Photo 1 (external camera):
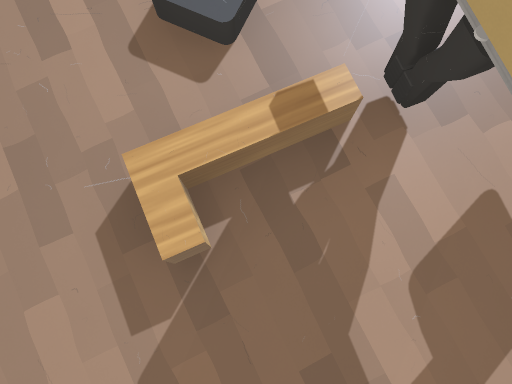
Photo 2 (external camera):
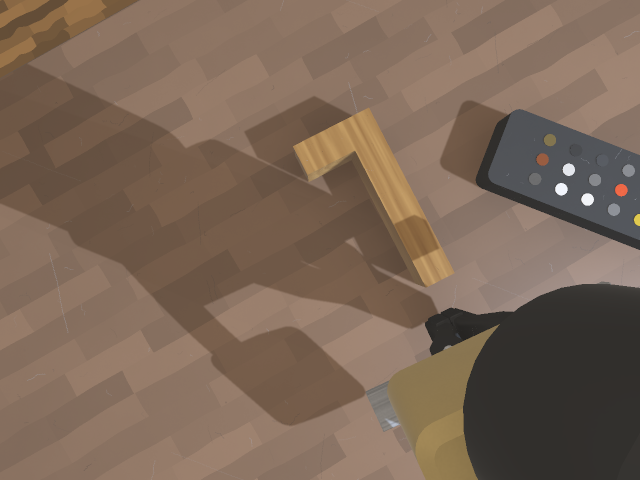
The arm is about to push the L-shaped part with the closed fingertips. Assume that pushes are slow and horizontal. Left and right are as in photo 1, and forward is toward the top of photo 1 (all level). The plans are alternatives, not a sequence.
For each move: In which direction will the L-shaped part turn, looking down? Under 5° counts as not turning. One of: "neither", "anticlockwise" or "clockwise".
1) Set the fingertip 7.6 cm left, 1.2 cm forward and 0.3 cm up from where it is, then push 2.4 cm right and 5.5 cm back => clockwise
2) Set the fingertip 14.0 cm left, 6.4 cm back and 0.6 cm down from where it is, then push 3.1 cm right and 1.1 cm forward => neither
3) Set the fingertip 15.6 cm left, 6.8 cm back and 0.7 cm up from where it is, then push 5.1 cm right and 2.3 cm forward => neither
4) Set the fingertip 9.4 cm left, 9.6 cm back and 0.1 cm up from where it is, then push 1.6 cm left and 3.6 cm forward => clockwise
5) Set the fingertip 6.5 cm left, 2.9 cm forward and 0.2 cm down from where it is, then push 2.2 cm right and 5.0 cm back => clockwise
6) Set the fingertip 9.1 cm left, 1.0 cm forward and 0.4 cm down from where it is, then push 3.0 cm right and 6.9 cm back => clockwise
